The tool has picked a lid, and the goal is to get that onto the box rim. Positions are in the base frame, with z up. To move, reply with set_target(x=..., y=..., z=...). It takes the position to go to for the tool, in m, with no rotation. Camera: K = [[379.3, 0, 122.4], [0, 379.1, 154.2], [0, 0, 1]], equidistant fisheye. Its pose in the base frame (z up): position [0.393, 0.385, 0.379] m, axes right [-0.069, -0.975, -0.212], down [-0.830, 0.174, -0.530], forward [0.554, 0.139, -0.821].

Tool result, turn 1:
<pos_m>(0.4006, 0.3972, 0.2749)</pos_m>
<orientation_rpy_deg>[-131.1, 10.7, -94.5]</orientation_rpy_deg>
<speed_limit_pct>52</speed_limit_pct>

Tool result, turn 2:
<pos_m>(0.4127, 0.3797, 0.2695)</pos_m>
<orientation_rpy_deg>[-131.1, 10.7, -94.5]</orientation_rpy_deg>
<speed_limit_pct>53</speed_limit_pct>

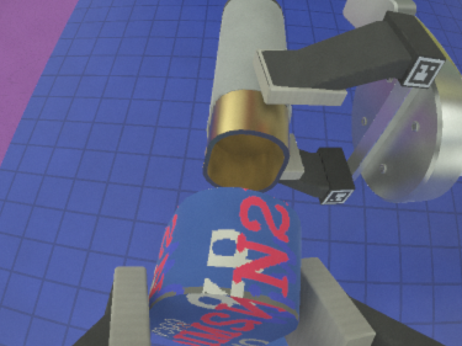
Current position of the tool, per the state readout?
(0.4127, 0.3797, 0.2695)

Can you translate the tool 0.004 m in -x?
set_target(x=0.4087, y=0.3797, z=0.2695)

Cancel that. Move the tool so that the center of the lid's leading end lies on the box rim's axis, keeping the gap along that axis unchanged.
set_target(x=0.4098, y=0.3774, z=0.2479)

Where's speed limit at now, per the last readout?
53%

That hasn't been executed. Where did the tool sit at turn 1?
(0.4006, 0.3972, 0.2749)
